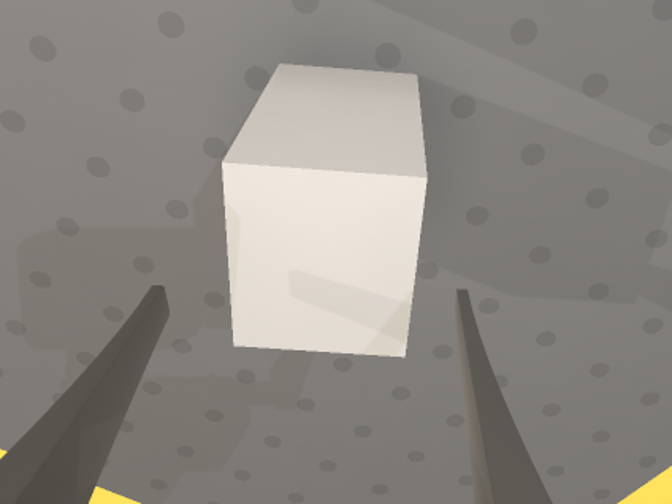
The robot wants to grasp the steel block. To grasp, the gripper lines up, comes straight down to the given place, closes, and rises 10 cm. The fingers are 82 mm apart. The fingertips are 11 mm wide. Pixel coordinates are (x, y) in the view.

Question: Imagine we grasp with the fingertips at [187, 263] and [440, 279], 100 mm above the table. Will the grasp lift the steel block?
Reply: No.
